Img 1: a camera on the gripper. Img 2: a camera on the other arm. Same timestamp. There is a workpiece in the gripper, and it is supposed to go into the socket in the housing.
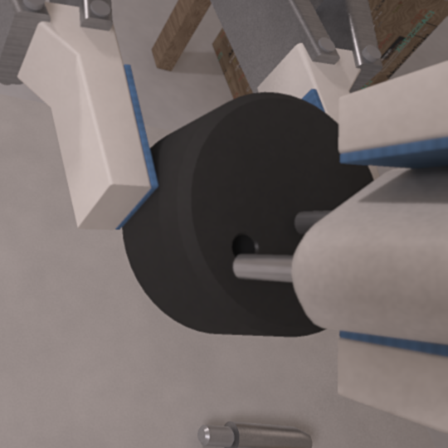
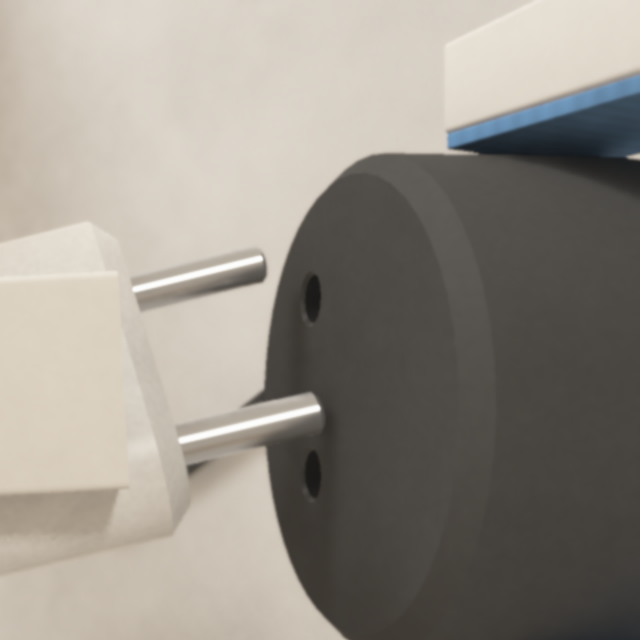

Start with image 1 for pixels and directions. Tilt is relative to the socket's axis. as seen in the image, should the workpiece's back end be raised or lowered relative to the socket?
it should be raised.

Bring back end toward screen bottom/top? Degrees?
Toward screen top, 8°

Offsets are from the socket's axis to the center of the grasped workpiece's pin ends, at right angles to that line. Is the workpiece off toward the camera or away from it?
toward

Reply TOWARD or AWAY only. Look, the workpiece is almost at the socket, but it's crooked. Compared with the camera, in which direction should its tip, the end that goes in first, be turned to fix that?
AWAY

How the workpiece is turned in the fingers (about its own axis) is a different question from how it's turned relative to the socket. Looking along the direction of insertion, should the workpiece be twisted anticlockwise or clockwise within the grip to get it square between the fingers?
clockwise

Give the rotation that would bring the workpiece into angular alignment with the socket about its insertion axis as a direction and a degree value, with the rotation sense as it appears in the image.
clockwise 27 deg

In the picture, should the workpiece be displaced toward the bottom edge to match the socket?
Yes

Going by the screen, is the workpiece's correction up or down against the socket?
The correction is down on the screen.

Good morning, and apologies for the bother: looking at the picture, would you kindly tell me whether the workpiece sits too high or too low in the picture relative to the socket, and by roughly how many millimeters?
Too high, by 1.4 mm
